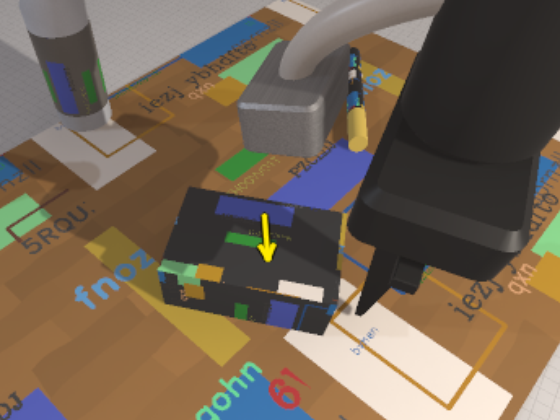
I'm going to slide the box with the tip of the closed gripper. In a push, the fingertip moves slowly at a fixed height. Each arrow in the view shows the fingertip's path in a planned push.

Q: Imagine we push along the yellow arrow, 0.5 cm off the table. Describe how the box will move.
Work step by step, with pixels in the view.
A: The push goes from (264, 215) to (268, 258).
In the view, it goes mostly down.
The center of mass is at (254, 259). Projected to the push's height, it's at (252, 272).
The push's line passes right of the center of mass.
Pushing down, right of the center of mass, turns it clockwise.
Answer: It slides, and turns clockwise by about 15° (seen from above).
